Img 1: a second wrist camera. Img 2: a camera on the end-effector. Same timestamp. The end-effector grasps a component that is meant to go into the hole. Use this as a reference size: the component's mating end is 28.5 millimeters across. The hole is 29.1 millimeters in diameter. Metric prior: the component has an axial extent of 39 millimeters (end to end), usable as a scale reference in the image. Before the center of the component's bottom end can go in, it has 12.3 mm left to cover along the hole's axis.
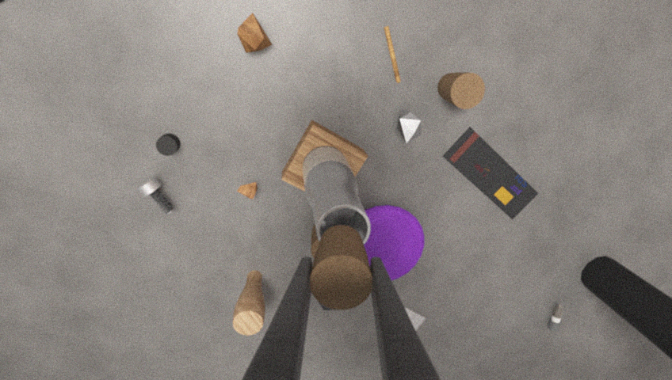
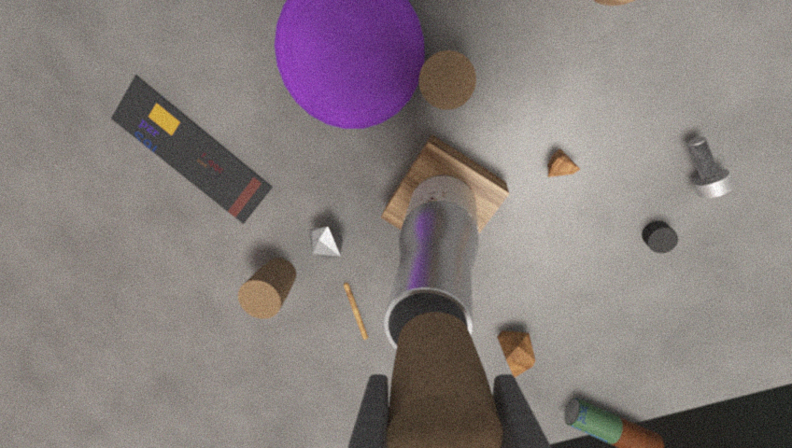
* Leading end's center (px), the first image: x=341, y=244
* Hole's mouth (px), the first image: x=343, y=230
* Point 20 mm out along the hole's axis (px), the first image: x=348, y=246
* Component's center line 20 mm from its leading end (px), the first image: x=341, y=262
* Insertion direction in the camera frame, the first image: [-0.13, -0.34, 0.93]
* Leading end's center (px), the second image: x=434, y=342
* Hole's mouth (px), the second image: x=427, y=327
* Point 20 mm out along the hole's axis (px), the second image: x=422, y=363
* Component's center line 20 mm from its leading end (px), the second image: x=438, y=385
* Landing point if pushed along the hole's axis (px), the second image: x=436, y=321
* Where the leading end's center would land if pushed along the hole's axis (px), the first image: x=338, y=234

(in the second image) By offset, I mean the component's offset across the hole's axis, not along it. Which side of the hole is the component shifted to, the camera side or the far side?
The camera side, 3 mm.

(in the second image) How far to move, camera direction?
3 mm away from the camera.

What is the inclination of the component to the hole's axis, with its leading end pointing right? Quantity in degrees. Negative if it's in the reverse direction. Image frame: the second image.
-7

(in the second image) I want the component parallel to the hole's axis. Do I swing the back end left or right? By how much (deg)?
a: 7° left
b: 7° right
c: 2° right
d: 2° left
a

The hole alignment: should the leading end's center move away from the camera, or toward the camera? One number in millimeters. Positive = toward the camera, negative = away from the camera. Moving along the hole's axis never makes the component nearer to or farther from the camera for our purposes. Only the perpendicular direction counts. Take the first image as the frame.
2

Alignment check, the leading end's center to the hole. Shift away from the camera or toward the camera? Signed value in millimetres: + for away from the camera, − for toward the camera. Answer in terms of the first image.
-2
